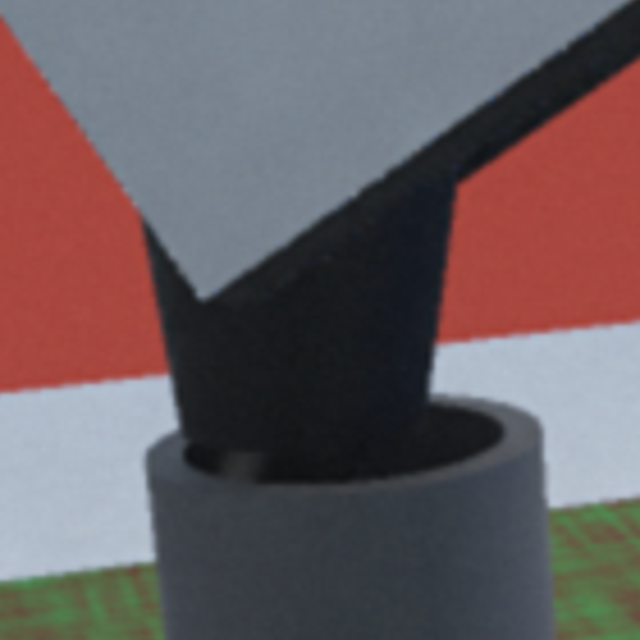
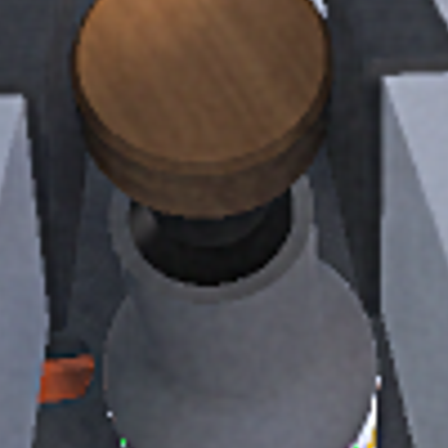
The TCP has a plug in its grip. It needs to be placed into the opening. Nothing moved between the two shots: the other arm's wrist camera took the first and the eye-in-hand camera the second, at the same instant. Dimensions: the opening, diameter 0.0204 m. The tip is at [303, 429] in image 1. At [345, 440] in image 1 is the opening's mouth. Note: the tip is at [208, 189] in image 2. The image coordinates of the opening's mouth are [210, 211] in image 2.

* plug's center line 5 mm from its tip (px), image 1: [301, 351]
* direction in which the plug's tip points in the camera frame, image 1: [-0.01, 0.97, 0.26]
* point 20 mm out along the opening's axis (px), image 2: [194, 123]
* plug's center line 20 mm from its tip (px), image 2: [204, 106]
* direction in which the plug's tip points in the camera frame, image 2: [0.06, 0.51, 0.86]
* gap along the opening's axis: 0.8 mm
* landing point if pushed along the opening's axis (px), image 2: [209, 192]
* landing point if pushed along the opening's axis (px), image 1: [304, 441]
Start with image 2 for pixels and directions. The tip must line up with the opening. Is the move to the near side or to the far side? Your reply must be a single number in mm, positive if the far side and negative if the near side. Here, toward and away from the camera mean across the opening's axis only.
-2.6
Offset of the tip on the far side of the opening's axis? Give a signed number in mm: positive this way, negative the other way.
2.6
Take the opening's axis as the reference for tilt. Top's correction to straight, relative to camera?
3° away from the camera.
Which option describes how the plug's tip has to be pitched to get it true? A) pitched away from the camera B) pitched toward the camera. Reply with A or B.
B
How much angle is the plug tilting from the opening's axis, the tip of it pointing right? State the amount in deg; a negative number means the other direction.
-3
